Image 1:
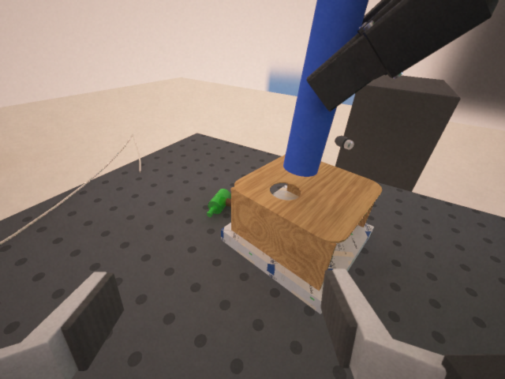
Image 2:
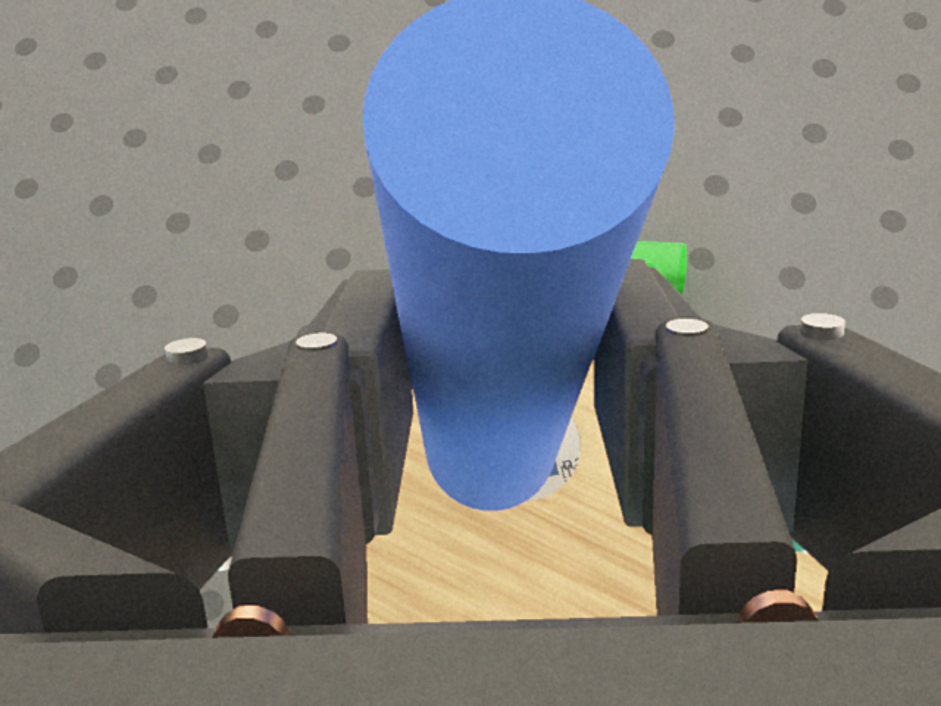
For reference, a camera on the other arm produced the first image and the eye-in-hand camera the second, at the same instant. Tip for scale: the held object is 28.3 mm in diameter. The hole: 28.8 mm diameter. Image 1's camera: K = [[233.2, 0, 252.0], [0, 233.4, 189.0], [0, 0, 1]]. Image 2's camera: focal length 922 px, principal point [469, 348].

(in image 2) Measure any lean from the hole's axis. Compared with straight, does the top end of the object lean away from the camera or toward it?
toward

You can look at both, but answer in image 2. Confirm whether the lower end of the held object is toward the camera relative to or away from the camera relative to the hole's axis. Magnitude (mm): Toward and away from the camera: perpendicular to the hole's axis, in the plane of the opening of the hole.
toward, 10 mm

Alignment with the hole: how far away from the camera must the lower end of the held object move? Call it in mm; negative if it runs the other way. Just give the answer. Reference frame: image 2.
10

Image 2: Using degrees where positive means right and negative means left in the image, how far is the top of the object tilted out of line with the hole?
2°
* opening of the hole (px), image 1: [285, 189]
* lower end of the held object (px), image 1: [300, 168]
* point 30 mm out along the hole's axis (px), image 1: [289, 160]
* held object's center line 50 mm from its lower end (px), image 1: [316, 105]
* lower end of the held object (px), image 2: [490, 445]
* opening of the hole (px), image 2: [522, 443]
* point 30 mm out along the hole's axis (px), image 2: [523, 401]
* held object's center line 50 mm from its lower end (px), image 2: [496, 370]
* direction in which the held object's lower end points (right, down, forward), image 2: [0.00, 0.35, 0.94]
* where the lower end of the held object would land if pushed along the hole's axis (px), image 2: [493, 480]
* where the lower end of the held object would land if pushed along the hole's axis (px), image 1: [295, 196]

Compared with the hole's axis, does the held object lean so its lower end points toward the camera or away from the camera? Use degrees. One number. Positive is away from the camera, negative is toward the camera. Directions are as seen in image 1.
-2

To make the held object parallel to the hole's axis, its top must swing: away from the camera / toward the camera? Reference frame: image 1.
toward
